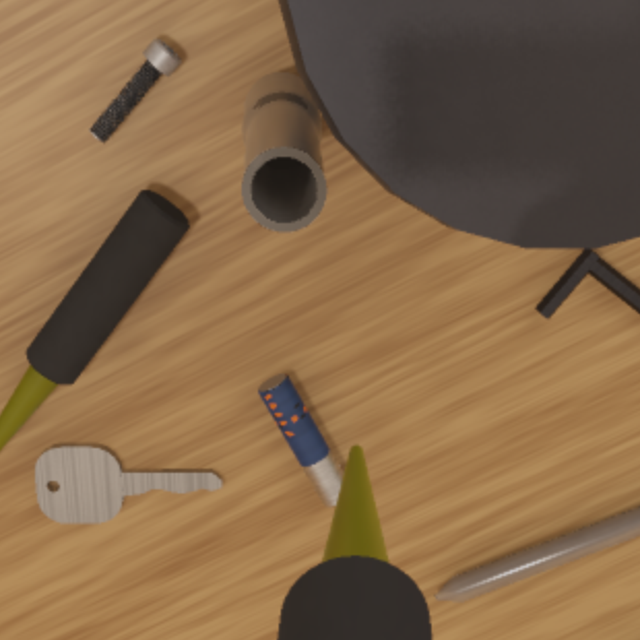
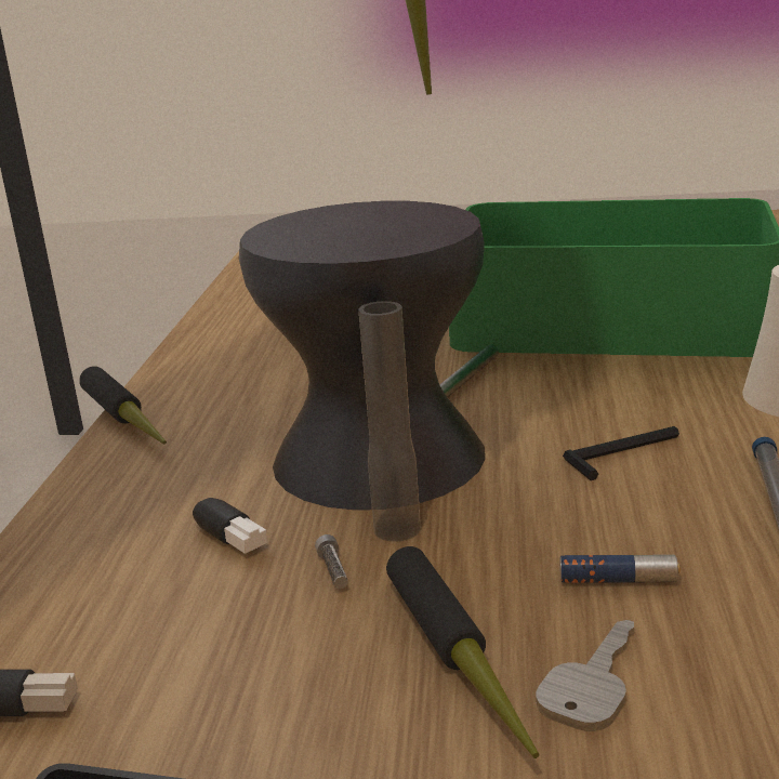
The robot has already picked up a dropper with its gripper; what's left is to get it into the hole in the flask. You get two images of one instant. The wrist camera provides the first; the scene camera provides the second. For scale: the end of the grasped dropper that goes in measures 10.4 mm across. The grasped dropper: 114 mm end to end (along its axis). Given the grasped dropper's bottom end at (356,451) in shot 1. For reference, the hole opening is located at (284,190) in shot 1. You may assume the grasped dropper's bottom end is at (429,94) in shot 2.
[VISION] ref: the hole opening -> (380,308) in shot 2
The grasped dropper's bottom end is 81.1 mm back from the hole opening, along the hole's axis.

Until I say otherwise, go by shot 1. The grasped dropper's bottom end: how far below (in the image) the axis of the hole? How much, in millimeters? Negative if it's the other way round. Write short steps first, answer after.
Tip at (356,451), hole at (284,190)
Gap along the axis ≈ 81.1 mm
Pushed straight in, it lands at (333,293)
Its miss has a component of 104.3 px down in the image
Scale that way ≈ 4.75 px/mm
Offset = 104.3 / 4.75 = 22.0 mm
Answer: 22.0
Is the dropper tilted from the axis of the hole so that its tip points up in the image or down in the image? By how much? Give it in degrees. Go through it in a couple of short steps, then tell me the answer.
Tip at (356,451)
50 mm back along its center line: (355,603)
If it were straight, that would be at (382,629)
The difference has a component of 26.4 px up in the image
At about 7.47 px/mm, that's 26.4 / 7.47 = 3.5 mm
Its back end leans asin(3.5 / 50) = 4° that way, so its tip points down in the image
Answer: 4 degrees down
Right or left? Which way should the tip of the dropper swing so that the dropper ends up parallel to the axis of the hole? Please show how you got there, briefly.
Tip at (356,451)
50 mm back along its center line: (355,603)
If it were straight, that would be at (382,629)
The difference has a component of 27.4 px left
At about 8.72 px/mm, that's 27.4 / 8.72 = 3.1 mm
Its back end leans asin(3.1 / 50) = 4° that way, so its tip points right
Answer: left
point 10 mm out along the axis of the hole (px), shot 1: (284,201)
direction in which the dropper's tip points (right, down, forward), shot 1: [0.00, -0.36, 0.93]
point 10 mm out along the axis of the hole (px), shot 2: (378,284)
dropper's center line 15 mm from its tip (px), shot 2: (422,51)
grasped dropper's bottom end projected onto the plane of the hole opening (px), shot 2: (440,306)
